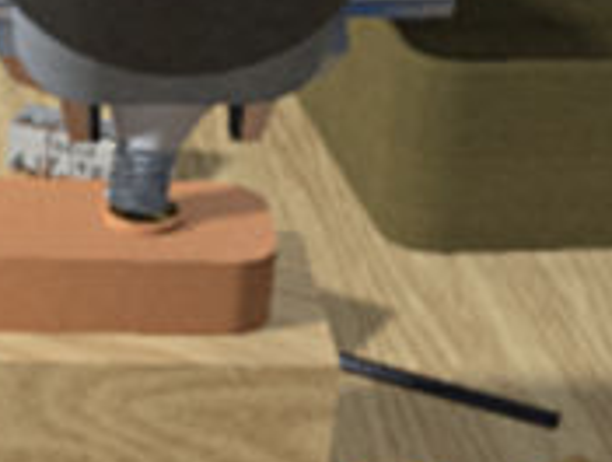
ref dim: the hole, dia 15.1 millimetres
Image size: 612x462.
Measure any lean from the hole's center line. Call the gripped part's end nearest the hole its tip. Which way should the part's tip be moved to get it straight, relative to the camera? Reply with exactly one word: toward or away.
away
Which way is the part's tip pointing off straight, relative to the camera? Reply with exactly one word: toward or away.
toward
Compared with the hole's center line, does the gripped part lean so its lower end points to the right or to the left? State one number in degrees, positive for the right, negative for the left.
-7.8
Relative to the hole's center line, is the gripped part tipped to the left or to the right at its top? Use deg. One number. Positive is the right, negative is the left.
7.8
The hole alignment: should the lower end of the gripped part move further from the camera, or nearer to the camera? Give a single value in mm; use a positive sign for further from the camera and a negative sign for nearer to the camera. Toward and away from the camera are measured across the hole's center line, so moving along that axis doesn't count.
0.0
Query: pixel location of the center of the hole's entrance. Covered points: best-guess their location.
(144, 208)
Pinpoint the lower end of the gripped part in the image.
(135, 202)
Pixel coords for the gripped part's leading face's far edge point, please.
(135, 192)
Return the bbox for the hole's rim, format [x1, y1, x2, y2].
[108, 193, 179, 224]
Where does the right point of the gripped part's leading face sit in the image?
(166, 208)
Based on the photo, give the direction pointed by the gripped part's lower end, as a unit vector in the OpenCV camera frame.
[-0.21, 0.90, 0.37]
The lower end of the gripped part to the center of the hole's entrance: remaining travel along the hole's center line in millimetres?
1.3 mm
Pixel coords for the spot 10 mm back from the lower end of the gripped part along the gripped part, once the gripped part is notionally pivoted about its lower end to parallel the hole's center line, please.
(138, 159)
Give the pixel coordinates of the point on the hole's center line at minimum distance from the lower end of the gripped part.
(144, 203)
